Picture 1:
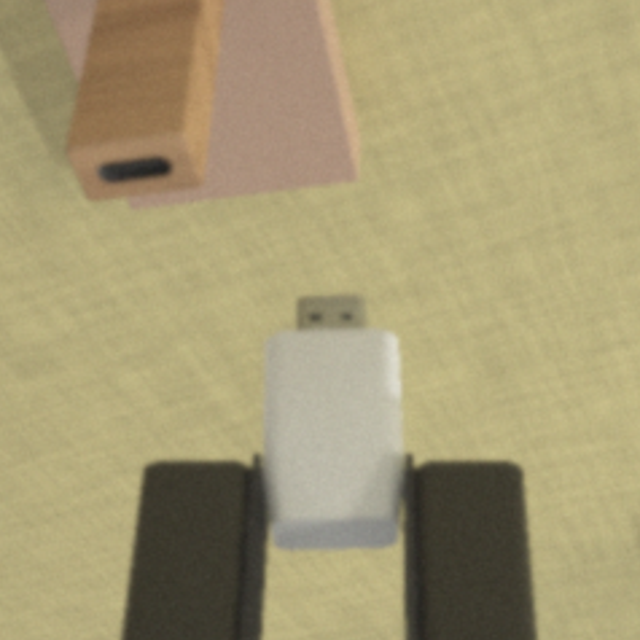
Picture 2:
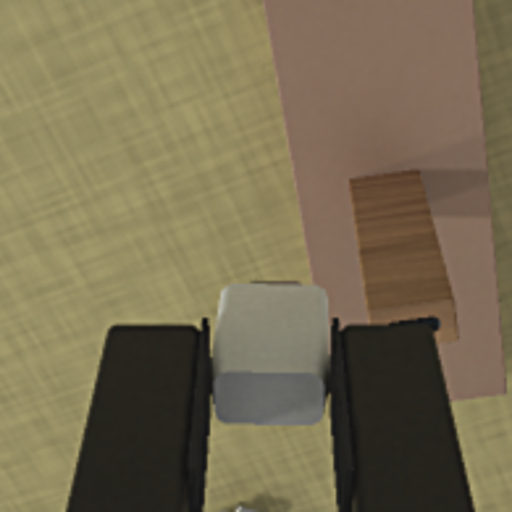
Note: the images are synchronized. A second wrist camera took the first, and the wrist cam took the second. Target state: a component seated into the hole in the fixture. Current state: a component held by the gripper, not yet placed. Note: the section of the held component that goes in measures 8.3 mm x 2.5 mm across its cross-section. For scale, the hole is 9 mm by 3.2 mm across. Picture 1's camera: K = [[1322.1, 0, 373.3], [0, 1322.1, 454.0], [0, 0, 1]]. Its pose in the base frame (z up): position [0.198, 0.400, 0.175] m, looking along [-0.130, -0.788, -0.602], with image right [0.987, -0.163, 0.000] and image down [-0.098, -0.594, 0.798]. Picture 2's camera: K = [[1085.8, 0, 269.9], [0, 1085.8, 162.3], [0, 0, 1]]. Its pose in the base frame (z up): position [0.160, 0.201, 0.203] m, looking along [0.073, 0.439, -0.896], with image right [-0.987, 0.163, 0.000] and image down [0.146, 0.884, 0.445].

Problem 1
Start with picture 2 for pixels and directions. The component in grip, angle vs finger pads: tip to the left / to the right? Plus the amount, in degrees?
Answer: Right, 2 degrees
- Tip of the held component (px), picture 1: (331, 300)

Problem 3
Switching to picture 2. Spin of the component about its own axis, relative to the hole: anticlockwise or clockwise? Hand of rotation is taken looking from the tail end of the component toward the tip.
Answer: Clockwise

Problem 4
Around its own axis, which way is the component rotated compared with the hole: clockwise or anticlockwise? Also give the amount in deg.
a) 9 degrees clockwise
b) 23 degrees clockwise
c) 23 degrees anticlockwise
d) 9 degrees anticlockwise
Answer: a
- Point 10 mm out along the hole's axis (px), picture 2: (421, 365)
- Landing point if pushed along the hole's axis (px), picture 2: (275, 258)
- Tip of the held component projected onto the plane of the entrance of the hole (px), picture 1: (332, 251)
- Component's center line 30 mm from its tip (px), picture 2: (269, 394)

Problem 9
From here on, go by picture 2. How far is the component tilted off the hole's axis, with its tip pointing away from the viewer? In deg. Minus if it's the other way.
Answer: 7
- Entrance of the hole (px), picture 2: (413, 327)
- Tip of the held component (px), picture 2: (275, 287)
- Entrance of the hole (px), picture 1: (134, 169)

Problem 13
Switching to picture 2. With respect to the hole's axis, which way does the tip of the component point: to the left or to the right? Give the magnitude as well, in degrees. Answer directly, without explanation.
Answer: Right, 1 degree

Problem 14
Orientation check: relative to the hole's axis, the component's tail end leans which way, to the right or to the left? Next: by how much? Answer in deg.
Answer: Left, 1 degree
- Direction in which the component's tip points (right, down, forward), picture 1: [-0.03, -0.87, 0.50]

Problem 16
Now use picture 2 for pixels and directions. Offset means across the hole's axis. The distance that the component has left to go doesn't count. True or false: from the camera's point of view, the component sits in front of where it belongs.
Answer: True

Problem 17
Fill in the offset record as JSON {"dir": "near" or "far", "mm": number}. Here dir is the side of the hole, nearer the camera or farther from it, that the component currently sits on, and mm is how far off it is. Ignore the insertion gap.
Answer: {"dir": "near", "mm": 16}

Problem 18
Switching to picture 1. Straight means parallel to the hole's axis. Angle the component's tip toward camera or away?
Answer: away
